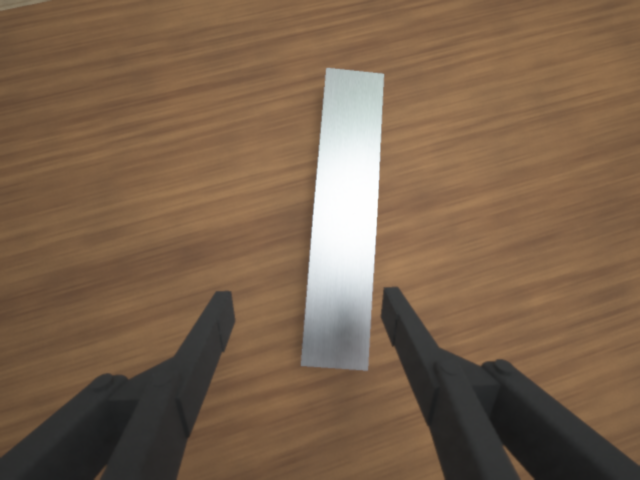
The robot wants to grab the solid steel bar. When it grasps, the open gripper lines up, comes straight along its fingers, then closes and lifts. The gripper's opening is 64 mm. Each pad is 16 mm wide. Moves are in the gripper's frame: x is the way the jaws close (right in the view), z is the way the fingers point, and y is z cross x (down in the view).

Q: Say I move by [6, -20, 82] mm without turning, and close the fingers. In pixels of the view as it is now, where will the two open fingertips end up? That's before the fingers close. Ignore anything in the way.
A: [268, 207] and [362, 206]

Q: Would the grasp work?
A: No.

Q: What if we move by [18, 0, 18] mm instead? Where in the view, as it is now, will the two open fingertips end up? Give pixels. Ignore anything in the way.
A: [279, 284] and [408, 281]

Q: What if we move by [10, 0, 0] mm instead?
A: [257, 305] and [404, 301]

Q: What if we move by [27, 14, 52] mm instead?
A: [300, 273] and [401, 271]

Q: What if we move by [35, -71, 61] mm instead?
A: [310, 127] and [426, 127]

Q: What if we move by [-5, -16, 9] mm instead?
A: [223, 261] and [369, 259]

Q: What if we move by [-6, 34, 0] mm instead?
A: [228, 366] and [363, 361]
